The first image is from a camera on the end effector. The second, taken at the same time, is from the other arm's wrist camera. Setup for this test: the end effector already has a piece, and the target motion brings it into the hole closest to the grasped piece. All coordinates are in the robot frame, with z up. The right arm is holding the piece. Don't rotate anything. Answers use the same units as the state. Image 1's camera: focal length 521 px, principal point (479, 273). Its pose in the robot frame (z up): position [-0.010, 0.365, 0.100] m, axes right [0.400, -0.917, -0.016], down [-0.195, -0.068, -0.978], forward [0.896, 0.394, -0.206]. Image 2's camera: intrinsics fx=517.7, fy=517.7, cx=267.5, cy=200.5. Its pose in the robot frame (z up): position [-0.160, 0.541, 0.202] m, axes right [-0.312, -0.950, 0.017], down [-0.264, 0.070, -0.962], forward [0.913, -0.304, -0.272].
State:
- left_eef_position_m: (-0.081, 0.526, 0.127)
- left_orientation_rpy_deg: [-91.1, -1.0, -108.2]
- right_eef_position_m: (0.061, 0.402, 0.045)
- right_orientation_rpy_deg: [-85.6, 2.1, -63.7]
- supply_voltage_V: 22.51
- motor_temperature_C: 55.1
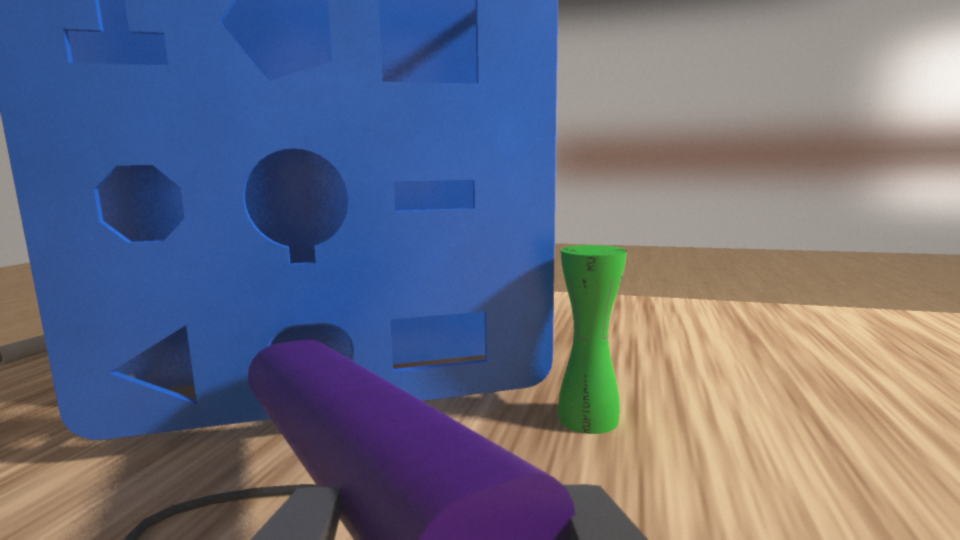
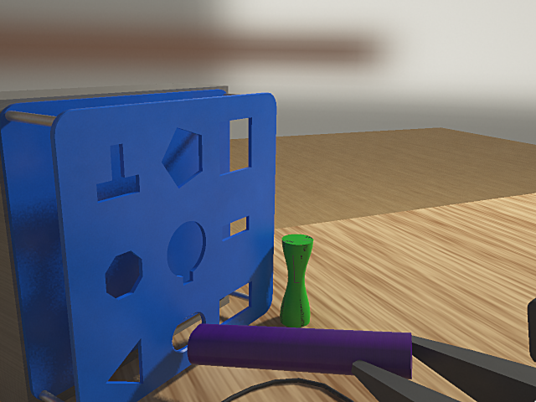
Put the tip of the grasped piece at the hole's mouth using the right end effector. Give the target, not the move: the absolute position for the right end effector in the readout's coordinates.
(0.073, 0.405, 0.047)
